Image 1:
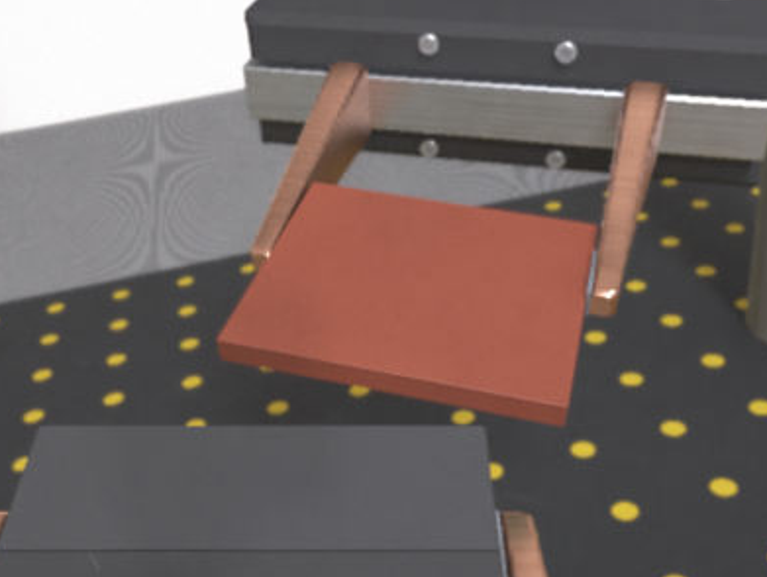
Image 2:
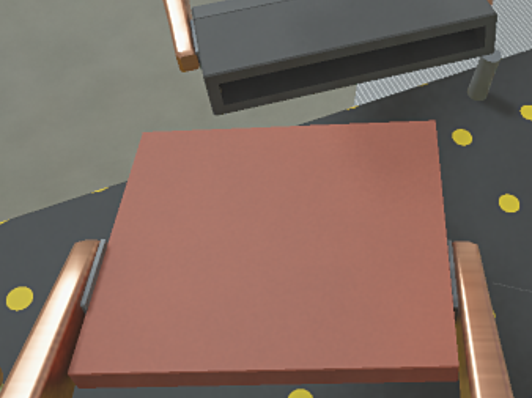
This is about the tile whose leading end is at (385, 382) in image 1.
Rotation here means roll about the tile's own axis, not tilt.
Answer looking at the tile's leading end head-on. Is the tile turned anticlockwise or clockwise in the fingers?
Clockwise
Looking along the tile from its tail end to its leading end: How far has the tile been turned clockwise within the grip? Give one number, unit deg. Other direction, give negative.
-3
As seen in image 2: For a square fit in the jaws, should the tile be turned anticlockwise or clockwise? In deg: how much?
3° clockwise
